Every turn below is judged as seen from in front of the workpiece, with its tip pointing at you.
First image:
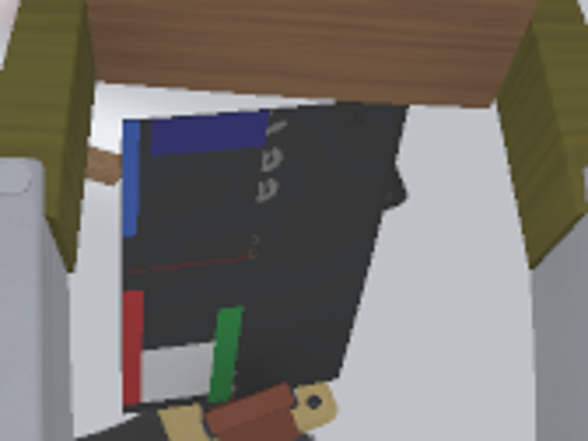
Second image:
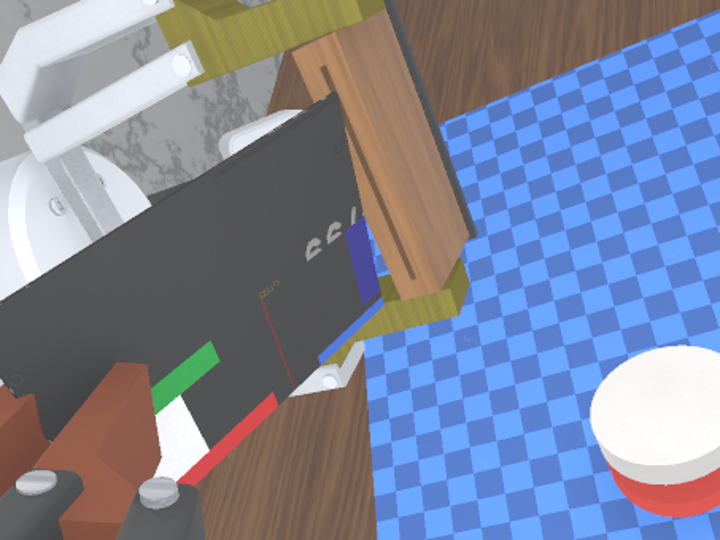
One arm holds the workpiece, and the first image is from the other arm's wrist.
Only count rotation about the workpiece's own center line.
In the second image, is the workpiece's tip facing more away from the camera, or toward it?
Away

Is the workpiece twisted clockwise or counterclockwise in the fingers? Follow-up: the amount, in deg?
14 degrees clockwise

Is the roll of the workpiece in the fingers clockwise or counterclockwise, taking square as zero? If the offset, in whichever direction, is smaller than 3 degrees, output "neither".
Clockwise
